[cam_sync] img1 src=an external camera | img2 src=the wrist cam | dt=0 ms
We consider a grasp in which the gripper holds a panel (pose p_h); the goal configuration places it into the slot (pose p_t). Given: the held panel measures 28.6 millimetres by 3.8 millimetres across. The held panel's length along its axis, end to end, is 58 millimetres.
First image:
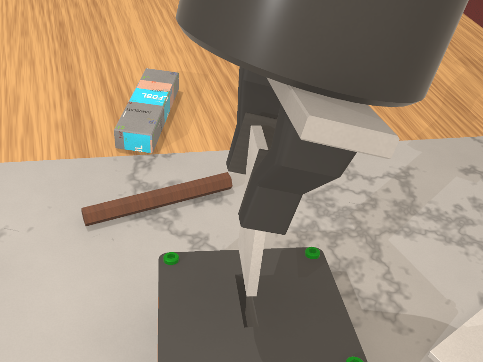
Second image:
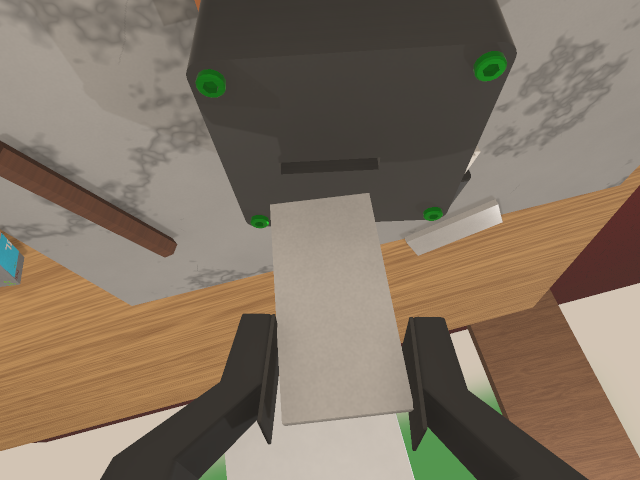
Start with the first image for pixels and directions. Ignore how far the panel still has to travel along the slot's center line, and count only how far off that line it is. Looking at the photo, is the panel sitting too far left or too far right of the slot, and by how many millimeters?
Too far left, 0.6 mm

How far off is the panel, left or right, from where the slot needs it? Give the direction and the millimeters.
0.6 mm left

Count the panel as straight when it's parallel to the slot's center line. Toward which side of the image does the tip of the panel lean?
Left

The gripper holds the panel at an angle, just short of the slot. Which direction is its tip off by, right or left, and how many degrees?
Left, 2 degrees

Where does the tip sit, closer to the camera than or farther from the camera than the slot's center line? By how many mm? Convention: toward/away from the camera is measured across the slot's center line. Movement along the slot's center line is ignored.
Farther, 3.1 mm

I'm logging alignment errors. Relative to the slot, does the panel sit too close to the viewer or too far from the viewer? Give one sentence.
It sits too far from the viewer.

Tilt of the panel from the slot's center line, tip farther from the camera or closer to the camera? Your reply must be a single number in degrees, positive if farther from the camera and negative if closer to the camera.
5

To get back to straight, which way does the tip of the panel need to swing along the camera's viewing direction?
Toward the camera

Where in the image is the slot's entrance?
[246, 299]

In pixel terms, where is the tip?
[246, 269]

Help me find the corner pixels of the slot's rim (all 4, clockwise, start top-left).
[234, 274], [248, 274], [258, 326], [244, 327]

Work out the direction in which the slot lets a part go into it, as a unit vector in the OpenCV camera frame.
[-0.05, 0.86, 0.51]

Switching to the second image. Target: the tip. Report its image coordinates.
[319, 201]

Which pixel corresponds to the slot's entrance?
[329, 166]

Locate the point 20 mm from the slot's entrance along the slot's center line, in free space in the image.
[331, 222]

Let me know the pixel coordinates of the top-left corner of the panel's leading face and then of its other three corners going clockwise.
[269, 204], [369, 192], [368, 199], [271, 211]

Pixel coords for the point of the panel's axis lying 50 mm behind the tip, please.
[343, 381]

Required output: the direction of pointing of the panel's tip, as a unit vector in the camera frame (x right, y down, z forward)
[-0.10, -0.86, 0.50]

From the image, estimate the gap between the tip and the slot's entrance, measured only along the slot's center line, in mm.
12.8 mm

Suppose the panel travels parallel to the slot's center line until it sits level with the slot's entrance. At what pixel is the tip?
[318, 166]

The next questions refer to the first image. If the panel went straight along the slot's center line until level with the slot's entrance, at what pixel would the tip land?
[245, 293]
